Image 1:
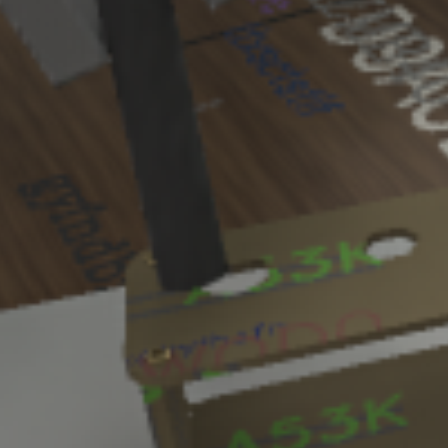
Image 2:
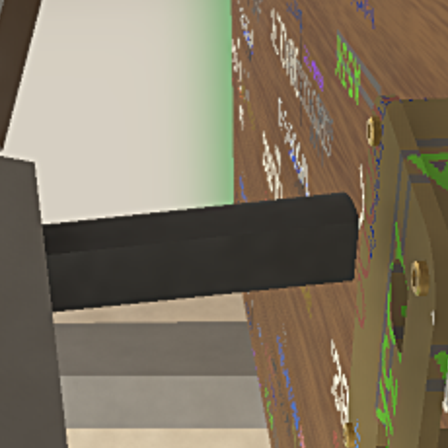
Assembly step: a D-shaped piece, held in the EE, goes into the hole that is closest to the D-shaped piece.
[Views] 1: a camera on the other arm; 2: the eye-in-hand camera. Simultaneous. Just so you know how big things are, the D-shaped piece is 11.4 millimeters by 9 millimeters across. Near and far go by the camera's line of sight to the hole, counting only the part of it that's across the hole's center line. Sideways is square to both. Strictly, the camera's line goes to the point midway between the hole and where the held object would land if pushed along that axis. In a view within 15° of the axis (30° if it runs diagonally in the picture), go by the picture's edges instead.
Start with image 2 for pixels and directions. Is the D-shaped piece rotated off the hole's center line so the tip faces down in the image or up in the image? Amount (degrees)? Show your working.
Tip at [348, 236]
30 mm back along its center line: [114, 261]
If it were straight, that would be at [111, 241]
The difference has a component of 20.1 px down in the image
At about 7.69 px/mm, that's 20.1 / 7.69 = 2.6 mm
Its back end leans asin(2.6 / 30) = 5° that way, so its tip points up in the image
Final answer: up, 5°

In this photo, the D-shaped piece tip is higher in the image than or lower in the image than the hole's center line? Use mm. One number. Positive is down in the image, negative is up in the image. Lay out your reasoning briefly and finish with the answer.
Tip at [348, 236], hole at [399, 306]
Gap along the axis ≈ 5.5 mm
Pushed straight in, it lands at [393, 235]
Its miss has a component of 71.2 px up in the image
Scale that way ≈ 7.97 px/mm
Offset = 71.2 / 7.97 = 8.9 mm
Final answer: -8.9

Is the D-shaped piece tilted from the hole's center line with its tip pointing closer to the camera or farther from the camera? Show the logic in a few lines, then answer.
If it were straight, the D-shaped piece would be seen about 82° from end-on
It's seen about 74° from end-on
Its back end leans 82 - 74 = 8° closer to the camera, so its tip points farther from the camera
Final answer: farther
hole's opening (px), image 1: [234, 274]
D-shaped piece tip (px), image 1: [193, 276]
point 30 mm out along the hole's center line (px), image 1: [206, 129]
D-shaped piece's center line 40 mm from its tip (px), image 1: [147, 60]
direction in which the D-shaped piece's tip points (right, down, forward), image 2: [0.99, -0.11, -0.03]
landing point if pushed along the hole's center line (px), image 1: [199, 302]
